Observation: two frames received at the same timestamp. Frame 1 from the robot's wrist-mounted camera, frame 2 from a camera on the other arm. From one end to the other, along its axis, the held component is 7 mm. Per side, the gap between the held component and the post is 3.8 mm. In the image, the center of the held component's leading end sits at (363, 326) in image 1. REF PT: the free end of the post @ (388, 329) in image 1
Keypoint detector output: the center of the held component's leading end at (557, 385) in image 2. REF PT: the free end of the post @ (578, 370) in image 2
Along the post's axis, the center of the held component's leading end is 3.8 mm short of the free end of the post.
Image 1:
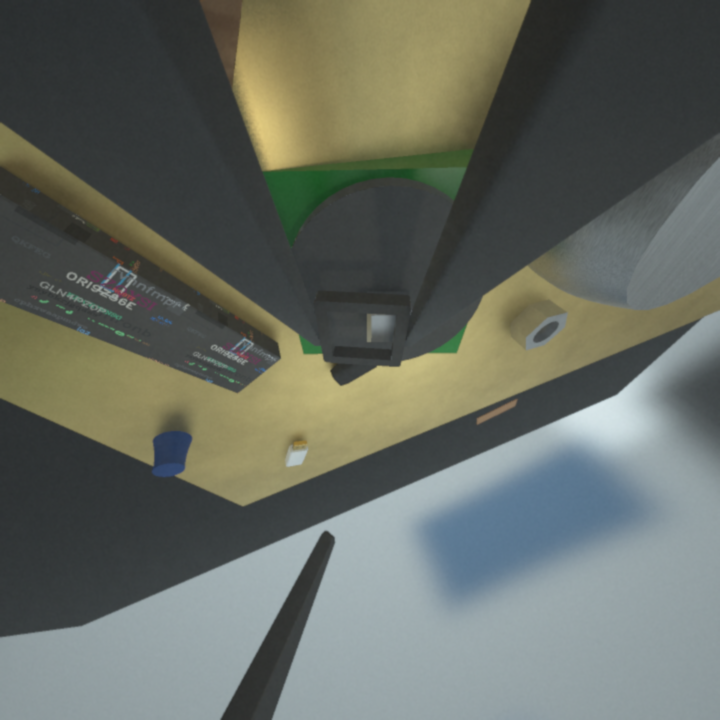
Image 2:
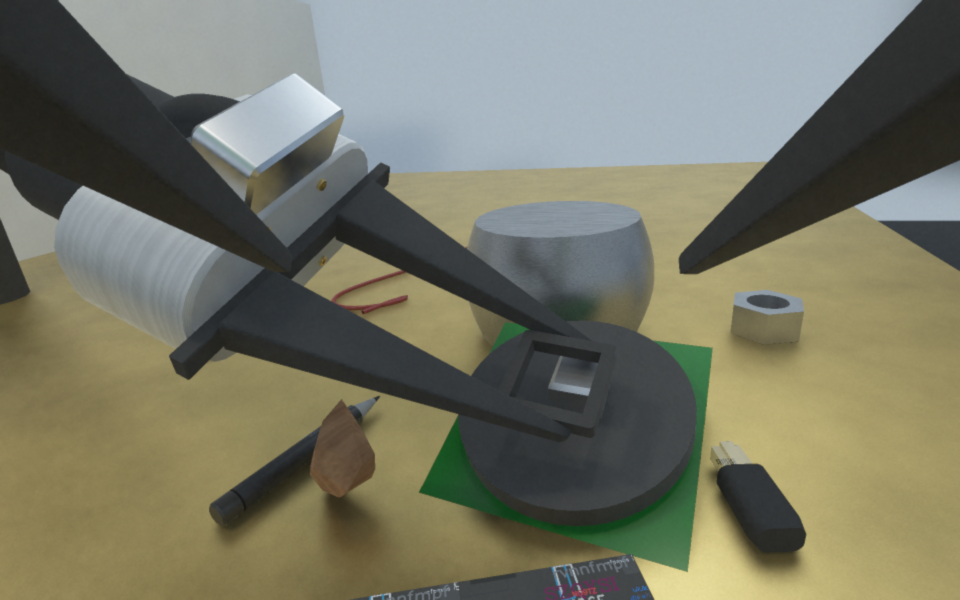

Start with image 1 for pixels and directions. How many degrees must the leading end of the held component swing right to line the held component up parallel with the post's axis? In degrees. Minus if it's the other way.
-5
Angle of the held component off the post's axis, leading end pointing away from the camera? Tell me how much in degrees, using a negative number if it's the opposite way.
-3
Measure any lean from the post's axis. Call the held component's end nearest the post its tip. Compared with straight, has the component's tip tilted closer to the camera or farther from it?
Closer to the camera.
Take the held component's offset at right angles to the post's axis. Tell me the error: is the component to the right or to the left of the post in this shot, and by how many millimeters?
To the left, 12.0 millimeters
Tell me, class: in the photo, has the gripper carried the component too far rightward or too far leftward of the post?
It has carried it too far leftward.
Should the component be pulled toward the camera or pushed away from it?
pushed
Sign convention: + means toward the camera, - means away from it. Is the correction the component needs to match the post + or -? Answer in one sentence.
The correction is -.
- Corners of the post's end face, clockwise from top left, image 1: (371, 315), (408, 315), (404, 341), (371, 342)
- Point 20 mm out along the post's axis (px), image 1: (391, 360)
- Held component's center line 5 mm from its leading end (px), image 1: (362, 334)
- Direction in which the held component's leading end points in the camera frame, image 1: [0.09, -0.77, 0.63]
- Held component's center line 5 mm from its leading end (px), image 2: (556, 377)
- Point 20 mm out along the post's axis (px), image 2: (573, 335)
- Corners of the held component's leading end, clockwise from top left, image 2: (527, 339), (617, 356), (593, 439), (495, 414)
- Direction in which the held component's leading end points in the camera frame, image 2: [0.19, 0.69, 0.69]
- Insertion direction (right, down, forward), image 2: [0.21, 0.75, 0.62]
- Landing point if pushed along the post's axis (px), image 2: (558, 391)
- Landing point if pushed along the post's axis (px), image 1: (363, 321)
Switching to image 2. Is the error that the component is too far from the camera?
No
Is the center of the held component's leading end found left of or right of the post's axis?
Left
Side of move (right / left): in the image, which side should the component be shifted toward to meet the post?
Right
